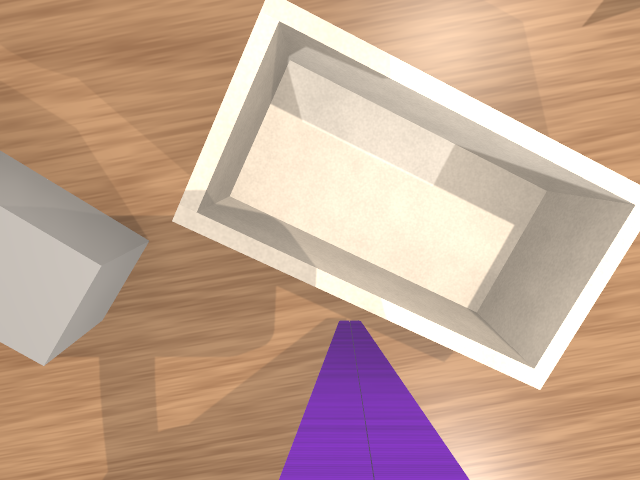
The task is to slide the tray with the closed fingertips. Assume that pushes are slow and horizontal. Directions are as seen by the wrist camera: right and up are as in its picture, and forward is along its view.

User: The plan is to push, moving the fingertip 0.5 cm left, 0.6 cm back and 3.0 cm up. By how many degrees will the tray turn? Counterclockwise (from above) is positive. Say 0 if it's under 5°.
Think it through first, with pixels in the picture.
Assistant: The push goes from (349, 324) to (332, 221).
In the picture, it goes mostly up.
The center of mass is at (396, 197). Projected to the push's height, it's at (392, 195).
The push's line passes left of the center of mass.
Pushing up, left of the center of mass, turns it clockwise.
Answer: -12
